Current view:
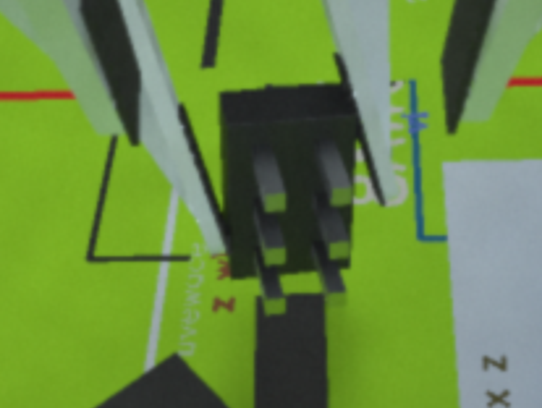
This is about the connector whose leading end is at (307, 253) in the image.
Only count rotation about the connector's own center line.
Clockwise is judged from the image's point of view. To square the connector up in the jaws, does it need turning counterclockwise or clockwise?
counterclockwise
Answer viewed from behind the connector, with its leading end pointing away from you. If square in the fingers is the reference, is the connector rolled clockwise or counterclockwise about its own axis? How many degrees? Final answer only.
counterclockwise, 15.4°
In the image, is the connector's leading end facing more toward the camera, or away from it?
toward
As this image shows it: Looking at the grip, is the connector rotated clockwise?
yes
